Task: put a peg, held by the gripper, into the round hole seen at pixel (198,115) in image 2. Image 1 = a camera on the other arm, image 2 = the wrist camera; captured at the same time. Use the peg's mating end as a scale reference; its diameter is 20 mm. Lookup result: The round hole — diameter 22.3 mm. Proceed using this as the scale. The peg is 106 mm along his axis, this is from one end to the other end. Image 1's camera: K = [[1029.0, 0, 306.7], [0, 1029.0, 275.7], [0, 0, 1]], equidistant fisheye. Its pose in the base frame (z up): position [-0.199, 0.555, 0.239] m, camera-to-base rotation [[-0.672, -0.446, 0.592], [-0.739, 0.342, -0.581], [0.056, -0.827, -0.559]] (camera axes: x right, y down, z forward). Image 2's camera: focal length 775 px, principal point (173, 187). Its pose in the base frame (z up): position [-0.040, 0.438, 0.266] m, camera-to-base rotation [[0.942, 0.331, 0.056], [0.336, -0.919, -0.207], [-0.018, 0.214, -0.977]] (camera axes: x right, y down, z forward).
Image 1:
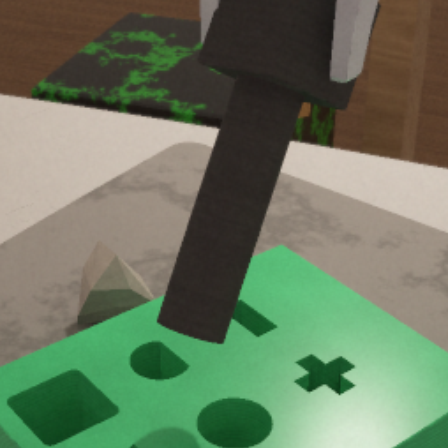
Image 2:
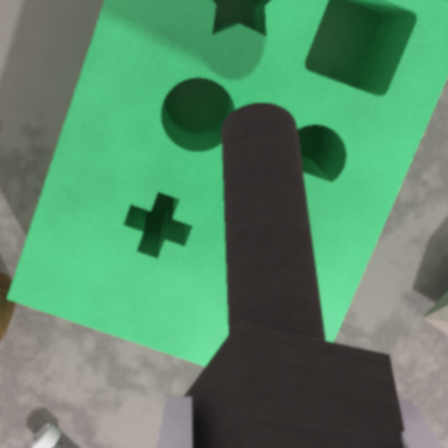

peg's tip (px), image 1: (190, 331)
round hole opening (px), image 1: (234, 422)
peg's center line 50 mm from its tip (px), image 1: (245, 163)
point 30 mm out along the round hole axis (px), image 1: (236, 341)
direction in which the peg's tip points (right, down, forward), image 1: [-0.31, 0.95, 0.05]
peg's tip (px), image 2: (259, 131)
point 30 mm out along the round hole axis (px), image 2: (199, 129)
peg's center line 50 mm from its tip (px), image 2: (272, 284)
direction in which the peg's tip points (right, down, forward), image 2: [0.02, -0.73, 0.69]
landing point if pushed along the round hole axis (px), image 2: (251, 118)
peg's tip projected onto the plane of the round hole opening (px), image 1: (191, 401)
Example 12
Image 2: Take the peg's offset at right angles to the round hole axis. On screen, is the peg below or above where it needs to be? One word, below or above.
below
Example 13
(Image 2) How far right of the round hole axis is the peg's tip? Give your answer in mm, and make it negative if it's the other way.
15.8
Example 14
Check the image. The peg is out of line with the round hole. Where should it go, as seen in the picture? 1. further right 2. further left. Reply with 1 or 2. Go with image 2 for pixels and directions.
2
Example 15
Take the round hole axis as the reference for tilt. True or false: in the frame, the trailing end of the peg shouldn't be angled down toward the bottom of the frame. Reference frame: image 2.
True
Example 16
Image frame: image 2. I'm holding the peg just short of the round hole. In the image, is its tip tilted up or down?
Up
